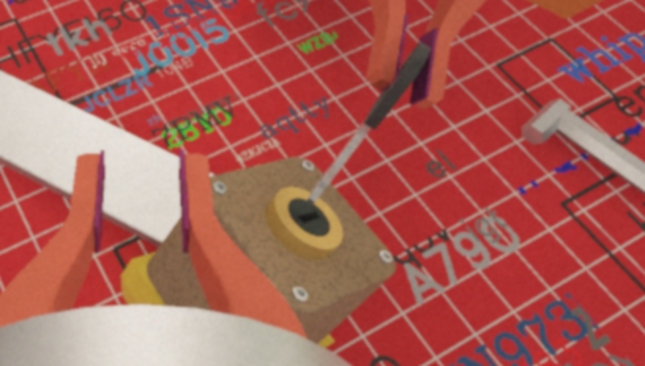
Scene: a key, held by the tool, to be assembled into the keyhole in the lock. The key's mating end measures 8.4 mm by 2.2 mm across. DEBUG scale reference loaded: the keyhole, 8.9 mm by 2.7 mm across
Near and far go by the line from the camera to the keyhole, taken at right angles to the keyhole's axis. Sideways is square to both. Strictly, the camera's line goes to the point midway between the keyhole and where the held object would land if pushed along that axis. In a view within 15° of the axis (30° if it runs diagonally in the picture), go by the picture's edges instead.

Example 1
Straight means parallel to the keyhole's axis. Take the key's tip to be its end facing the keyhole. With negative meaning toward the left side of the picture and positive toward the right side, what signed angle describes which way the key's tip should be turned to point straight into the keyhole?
-3°
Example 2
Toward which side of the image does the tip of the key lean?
Right
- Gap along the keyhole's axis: 3.9 mm
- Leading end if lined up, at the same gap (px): [316, 208]
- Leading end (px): [310, 200]
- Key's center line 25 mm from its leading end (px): [355, 140]
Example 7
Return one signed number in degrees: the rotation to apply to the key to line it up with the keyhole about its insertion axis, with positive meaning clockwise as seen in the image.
25
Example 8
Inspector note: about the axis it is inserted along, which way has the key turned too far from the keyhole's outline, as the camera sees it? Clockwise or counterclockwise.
counterclockwise
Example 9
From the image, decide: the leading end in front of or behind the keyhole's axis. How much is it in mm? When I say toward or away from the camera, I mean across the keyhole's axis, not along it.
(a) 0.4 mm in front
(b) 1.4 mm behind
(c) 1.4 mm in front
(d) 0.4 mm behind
b
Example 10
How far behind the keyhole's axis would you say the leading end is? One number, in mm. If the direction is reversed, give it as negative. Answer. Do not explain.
1.4
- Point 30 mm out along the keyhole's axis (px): [368, 149]
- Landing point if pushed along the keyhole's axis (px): [303, 208]
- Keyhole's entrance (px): [309, 217]
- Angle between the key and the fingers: 59 degrees
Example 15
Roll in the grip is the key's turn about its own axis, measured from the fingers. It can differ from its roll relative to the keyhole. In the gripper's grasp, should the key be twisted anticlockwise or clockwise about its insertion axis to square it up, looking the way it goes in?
Anticlockwise
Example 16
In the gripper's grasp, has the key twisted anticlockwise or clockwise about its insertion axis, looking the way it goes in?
Clockwise
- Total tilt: 3 degrees
